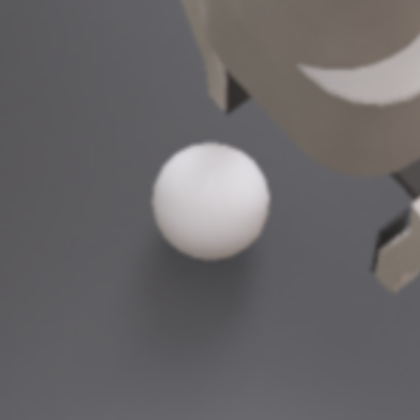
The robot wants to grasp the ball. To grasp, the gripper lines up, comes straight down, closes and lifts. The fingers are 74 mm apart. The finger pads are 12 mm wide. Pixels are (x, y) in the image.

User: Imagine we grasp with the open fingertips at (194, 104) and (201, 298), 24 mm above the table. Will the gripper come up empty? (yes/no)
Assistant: no
